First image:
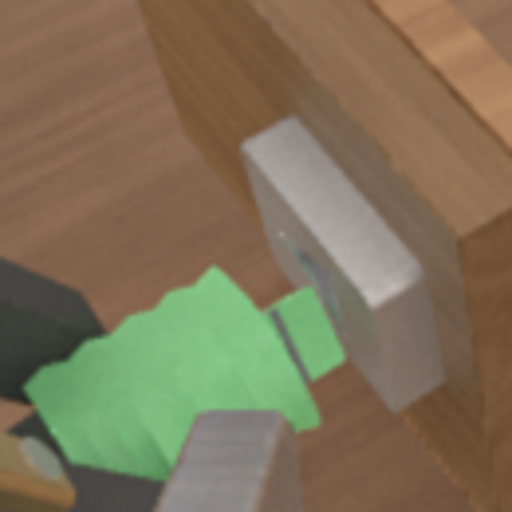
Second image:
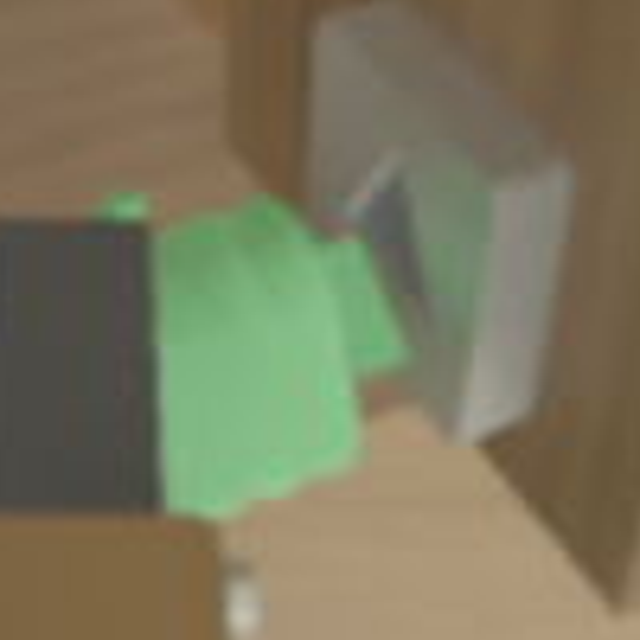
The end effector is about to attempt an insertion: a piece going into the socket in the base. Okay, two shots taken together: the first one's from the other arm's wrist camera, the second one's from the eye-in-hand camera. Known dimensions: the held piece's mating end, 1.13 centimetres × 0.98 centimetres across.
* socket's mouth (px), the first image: (318, 281)

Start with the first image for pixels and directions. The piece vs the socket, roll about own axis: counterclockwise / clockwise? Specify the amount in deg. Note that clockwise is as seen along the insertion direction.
25.5° counterclockwise

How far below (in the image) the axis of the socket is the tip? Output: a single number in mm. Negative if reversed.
3.1

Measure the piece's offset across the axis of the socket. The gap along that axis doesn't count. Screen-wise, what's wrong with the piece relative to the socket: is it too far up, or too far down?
It's too far down on the screen.
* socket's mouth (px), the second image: (388, 234)
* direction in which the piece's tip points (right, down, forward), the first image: [0.80, -0.50, 0.33]
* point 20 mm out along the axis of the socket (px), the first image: (174, 369)
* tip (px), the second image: (370, 306)
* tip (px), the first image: (318, 311)
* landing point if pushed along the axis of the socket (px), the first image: (338, 299)
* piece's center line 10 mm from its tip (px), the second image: (267, 344)
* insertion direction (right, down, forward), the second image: [0.91, -0.27, 0.31]

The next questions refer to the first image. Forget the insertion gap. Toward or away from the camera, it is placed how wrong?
Too much toward the camera

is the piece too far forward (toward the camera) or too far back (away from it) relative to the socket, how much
too far forward, 4.8 mm
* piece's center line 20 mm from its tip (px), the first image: (169, 403)
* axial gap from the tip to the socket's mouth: 2.9 mm
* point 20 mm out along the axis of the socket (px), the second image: (177, 308)
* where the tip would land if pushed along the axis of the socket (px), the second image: (398, 295)

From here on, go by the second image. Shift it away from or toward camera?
Toward

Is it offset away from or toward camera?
Away
